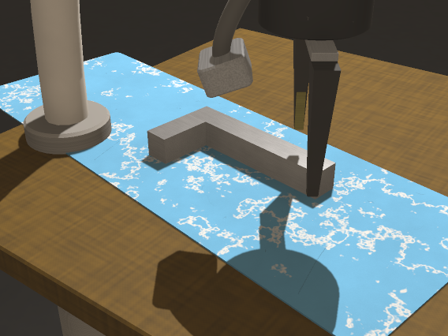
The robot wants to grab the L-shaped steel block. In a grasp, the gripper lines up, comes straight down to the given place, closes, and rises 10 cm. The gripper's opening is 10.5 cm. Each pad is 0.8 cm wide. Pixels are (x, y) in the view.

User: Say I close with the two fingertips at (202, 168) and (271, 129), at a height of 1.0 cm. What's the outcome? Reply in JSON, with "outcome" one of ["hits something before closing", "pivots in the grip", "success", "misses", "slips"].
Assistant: {"outcome": "success"}
